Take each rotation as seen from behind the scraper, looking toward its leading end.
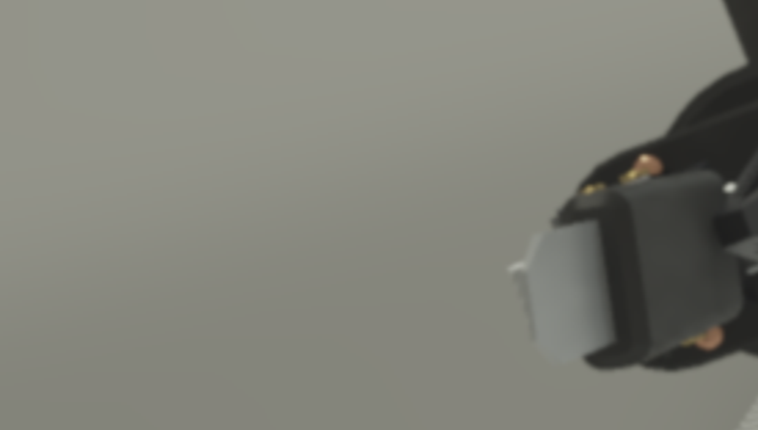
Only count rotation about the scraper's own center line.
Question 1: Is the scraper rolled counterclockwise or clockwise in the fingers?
counterclockwise
